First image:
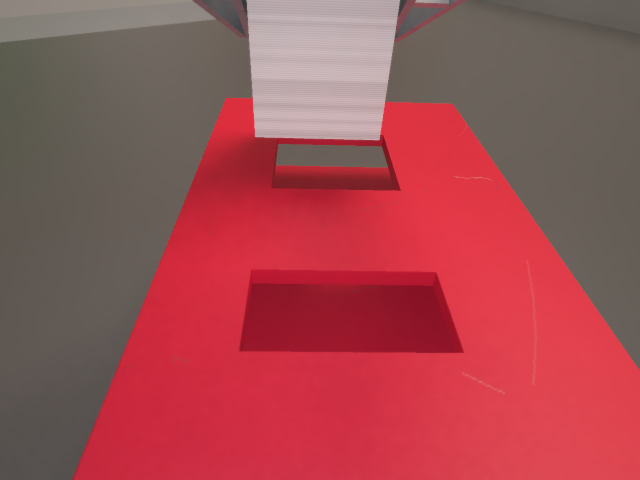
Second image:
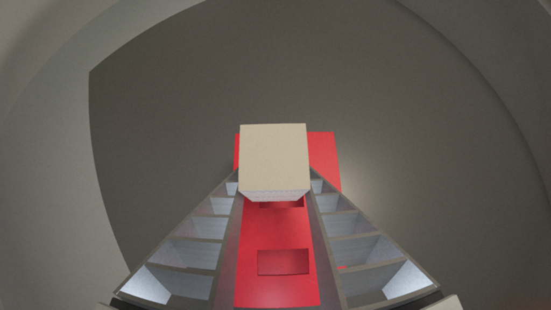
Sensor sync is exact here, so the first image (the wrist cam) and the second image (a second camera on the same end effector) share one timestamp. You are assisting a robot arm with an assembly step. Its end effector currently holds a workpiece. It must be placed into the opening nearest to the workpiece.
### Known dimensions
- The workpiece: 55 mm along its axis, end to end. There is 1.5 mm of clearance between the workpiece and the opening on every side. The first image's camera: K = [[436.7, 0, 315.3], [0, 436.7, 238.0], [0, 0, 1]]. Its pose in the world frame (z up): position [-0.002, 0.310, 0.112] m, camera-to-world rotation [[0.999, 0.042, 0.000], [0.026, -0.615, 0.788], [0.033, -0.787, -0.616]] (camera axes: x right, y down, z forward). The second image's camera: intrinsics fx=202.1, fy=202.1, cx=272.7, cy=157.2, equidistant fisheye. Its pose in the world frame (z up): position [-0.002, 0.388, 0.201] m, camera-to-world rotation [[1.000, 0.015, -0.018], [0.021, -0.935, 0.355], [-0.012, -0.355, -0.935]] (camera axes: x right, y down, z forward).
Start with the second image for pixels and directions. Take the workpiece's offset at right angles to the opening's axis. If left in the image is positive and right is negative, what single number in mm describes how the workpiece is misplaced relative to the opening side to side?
+5.2 mm
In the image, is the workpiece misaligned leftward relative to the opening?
Yes
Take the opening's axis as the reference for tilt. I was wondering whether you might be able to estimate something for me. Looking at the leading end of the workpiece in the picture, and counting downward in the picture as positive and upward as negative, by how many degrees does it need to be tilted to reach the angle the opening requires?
+4°
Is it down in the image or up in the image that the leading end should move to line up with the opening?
down
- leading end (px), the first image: (316, 111)
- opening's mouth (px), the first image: (333, 158)
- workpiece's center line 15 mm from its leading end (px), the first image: (318, 53)
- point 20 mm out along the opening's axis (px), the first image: (337, 88)
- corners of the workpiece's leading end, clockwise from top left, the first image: (264, 86), (366, 89), (379, 140), (255, 137)
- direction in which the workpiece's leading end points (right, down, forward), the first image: [-0.04, 0.75, 0.66]
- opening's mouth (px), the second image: (281, 186)
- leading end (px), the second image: (274, 179)
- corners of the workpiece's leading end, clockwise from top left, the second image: (252, 159), (294, 158), (296, 200), (252, 201)
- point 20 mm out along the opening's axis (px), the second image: (282, 179)
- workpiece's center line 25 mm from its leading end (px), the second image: (273, 171)
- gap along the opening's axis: 13.0 mm
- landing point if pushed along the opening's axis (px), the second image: (274, 183)
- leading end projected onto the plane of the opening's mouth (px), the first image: (315, 155)
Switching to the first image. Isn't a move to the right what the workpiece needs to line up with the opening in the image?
Yes
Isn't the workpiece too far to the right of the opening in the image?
No
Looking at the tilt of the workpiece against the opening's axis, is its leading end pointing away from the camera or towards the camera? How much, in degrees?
4 degrees away
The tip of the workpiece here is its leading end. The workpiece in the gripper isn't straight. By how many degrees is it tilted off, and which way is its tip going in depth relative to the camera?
4°, tip away from the camera
